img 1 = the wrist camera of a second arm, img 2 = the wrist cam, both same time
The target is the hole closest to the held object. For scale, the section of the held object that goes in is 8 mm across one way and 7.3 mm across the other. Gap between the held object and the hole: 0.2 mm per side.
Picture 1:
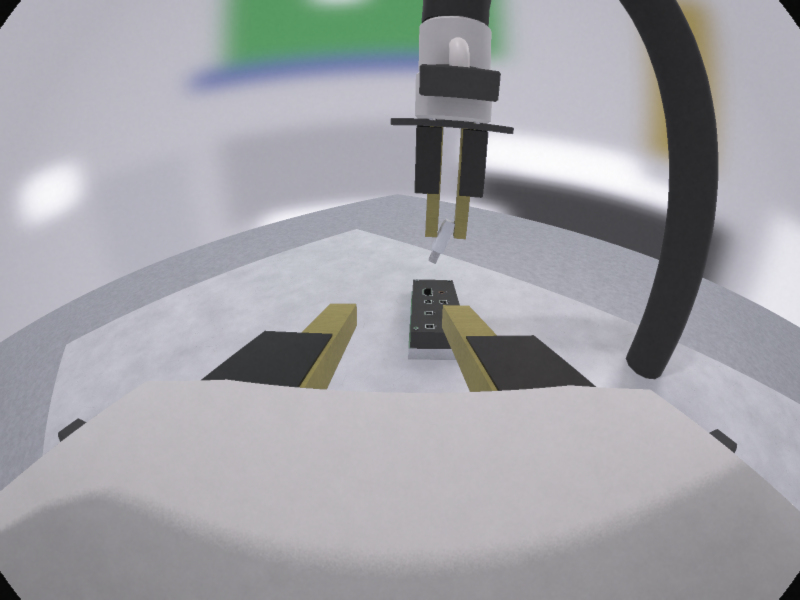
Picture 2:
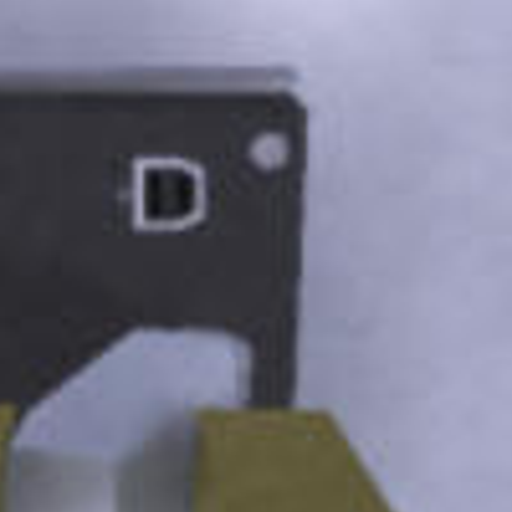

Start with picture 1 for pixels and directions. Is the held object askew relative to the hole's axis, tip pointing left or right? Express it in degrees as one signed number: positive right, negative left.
-22
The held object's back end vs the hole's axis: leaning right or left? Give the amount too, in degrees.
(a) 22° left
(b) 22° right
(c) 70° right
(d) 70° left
b
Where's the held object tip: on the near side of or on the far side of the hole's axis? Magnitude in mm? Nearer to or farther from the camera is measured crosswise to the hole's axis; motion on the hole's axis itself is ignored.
2.8 mm to the far side
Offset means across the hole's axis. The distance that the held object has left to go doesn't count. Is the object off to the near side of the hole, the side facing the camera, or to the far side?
far
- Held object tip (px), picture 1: (431, 261)
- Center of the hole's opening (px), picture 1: (429, 326)
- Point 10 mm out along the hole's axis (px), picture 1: (429, 317)
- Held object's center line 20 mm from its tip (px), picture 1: (440, 242)
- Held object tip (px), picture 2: (215, 368)
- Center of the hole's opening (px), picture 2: (169, 193)
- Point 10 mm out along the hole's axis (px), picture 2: (174, 209)
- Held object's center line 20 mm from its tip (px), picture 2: (151, 431)
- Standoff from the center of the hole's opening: 68.5 mm
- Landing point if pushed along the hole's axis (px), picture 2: (168, 212)
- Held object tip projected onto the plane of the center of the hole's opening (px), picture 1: (429, 325)
